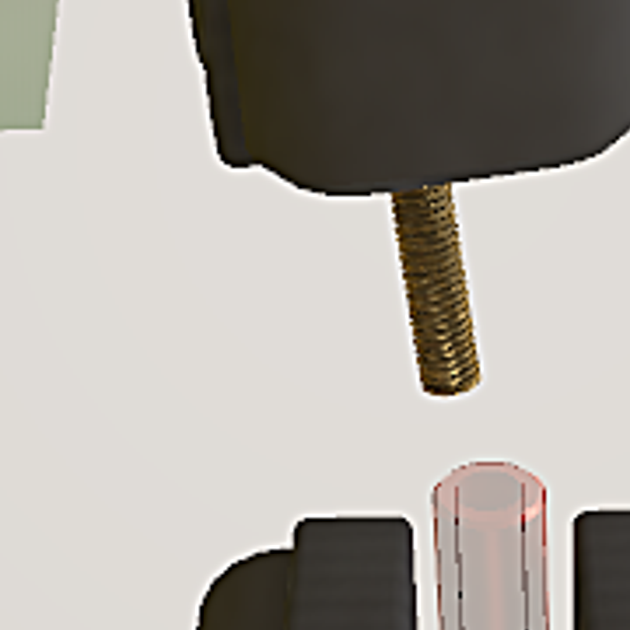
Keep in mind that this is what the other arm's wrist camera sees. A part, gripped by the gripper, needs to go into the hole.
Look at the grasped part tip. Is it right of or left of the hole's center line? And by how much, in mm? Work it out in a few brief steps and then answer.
Tip at x=451, y=383, hole at x=488, y=490
Gap along the axis ≈ 7.3 mm
Pushed straight in, it lands at x=455, y=478
Its miss has a component of 32.5 px left
Scale that way ≈ 15.49 px/mm
Offset = 32.5 / 15.49 = 2.1 mm
Answer: 2.1 mm left
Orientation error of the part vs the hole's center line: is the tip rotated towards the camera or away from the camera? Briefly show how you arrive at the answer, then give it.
If it were straight, the part would be seen about 58° from end-on
It's seen about 65° from end-on
Its tail end leans 65 - 58 = 7° away from the camera, so its tip points towards the camera
Answer: Towards
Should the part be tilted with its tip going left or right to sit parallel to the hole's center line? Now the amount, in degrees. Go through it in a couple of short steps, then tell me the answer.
Tip at x=451, y=383
10 mm back along its center line: x=427, y=238
If it were straight, that would be at x=444, y=244
The difference has a component of 16.7 px left
At about 16.23 px/mm, that's 16.7 / 16.23 = 1.0 mm
Its tail end leans asin(1.0 / 10) = 6° that way, so its tip points right
Answer: 6 degrees left
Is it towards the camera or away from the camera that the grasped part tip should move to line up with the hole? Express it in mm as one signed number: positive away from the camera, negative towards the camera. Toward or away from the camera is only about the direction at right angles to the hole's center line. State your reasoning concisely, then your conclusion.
Tip at x=451, y=383, hole at x=488, y=490
Gap along the axis ≈ 7.3 mm
Pushed straight in, it lands at x=455, y=478
Its miss has a component of 13.2 px away from the camera
Scale that way ≈ 9.02 px/mm
Offset = 13.2 / 9.02 = 1.5 mm
Answer: -1.5
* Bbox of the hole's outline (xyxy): [454, 470, 523, 511]
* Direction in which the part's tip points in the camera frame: [0.15, 0.94, 0.32]
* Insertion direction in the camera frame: [0.04, 0.90, 0.43]
